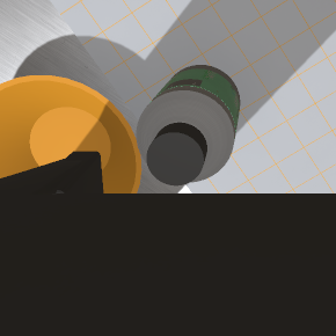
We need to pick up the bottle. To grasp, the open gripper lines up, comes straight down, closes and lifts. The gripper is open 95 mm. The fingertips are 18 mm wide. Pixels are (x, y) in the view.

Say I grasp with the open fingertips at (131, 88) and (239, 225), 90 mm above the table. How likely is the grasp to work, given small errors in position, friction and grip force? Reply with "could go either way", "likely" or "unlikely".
likely
